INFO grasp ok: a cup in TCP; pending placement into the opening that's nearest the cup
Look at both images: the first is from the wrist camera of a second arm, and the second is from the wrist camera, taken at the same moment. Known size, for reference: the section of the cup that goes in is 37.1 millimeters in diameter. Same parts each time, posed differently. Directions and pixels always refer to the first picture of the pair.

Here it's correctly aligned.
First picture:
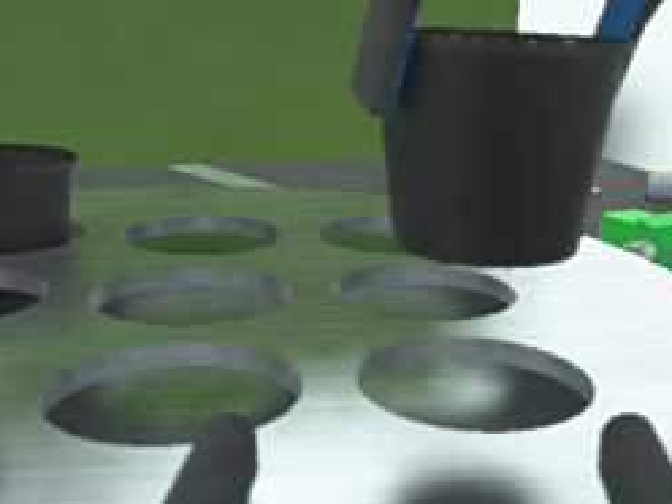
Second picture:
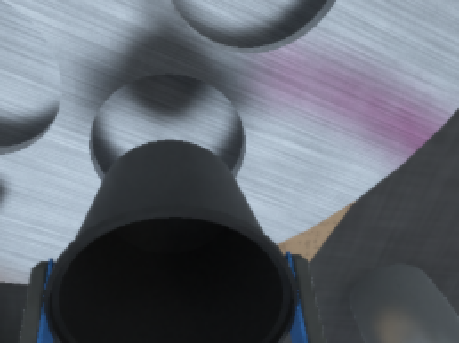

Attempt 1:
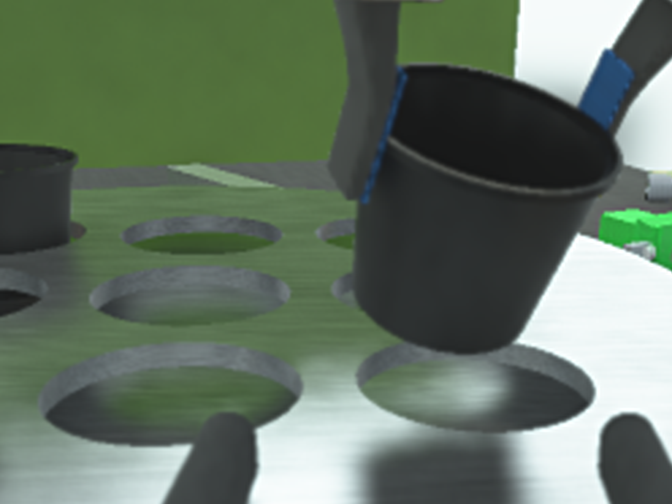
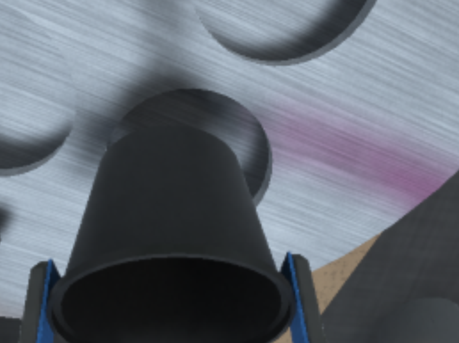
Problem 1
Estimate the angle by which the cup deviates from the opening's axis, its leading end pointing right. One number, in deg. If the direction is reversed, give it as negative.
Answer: -11
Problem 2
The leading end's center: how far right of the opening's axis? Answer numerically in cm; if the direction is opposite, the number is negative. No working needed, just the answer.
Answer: -0.8
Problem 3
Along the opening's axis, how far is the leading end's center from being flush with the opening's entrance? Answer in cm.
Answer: 1.7 cm

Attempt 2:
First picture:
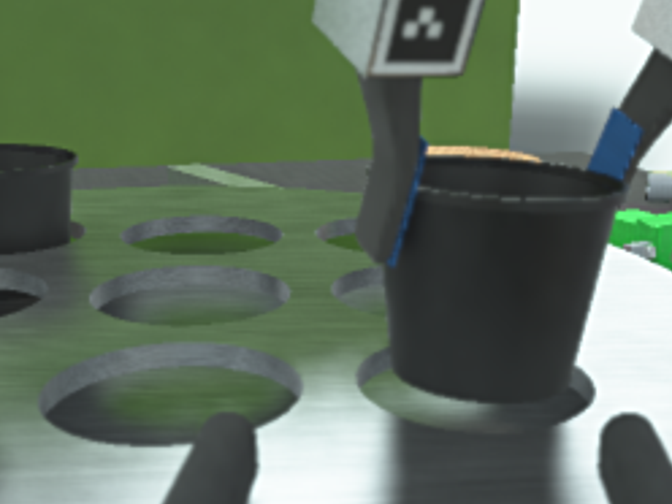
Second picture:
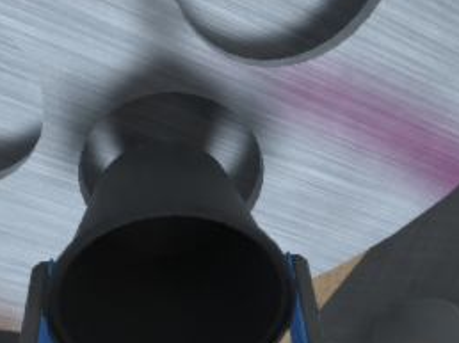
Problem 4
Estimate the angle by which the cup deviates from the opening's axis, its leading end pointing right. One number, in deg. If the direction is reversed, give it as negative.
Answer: -1
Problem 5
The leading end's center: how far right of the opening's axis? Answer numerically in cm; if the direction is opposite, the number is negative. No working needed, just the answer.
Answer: 0.1
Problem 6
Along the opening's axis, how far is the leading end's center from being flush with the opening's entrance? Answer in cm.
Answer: 0.5 cm
